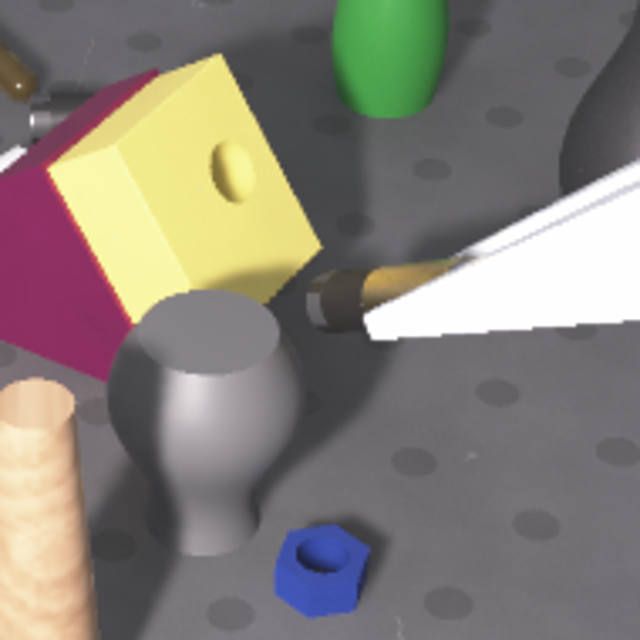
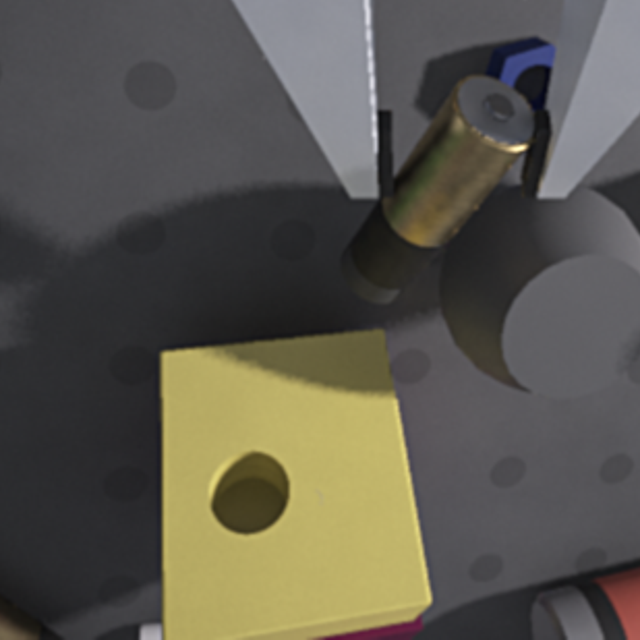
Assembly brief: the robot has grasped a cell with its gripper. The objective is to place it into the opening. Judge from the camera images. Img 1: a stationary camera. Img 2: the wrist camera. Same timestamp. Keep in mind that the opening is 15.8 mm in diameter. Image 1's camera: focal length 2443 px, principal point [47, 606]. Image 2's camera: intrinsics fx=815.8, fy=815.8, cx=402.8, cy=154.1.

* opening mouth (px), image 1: [232, 172]
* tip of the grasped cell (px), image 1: [329, 303]
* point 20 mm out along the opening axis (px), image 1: [292, 152]
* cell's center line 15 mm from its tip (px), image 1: [369, 299]
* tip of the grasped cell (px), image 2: [374, 270]
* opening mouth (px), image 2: [249, 491]
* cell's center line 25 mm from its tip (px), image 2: [428, 200]
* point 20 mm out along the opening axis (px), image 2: [249, 461]
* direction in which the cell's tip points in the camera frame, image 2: [-0.39, 0.58, 0.71]
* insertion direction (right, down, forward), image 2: [-0.14, 0.59, 0.79]
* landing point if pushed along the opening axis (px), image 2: [358, 338]
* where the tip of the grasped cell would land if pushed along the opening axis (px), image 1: [232, 327]
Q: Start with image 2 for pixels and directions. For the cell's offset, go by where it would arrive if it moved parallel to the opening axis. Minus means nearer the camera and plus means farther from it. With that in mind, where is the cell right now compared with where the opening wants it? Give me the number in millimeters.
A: +35.0 mm
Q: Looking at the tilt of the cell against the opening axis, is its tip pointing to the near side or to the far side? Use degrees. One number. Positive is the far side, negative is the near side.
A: -4
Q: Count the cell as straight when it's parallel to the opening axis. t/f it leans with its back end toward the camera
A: false
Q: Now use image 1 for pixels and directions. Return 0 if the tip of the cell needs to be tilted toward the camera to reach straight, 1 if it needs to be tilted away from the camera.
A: 0
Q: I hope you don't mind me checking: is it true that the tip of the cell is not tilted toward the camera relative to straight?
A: Yes
